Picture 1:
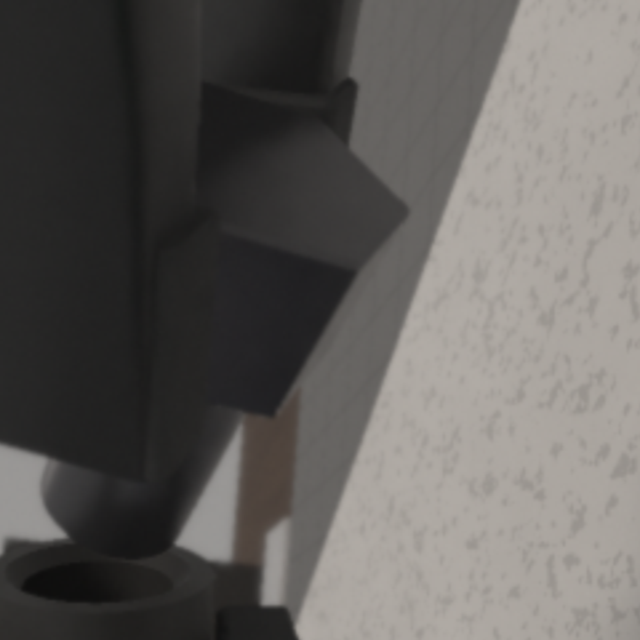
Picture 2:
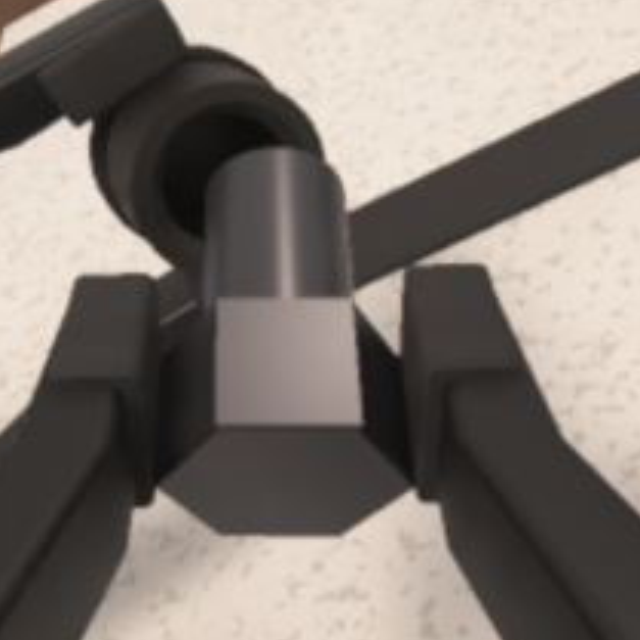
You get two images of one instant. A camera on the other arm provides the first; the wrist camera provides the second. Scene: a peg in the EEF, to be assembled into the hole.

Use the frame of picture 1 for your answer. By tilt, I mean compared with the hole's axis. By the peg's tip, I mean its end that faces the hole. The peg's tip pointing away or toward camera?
away

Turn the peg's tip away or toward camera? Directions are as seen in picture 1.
toward

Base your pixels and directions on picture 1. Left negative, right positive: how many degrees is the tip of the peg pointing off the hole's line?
-18°

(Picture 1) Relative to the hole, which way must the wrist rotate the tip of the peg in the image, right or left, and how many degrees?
Right, 18 degrees

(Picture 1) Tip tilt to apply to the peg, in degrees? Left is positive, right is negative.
-18°

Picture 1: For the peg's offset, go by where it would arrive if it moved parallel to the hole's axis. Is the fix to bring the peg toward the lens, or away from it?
Toward the lens, 3.1 mm.

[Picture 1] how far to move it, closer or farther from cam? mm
closer, 3.1 mm

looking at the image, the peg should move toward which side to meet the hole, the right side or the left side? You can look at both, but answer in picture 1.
the left side

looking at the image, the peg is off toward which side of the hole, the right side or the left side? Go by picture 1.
the right side
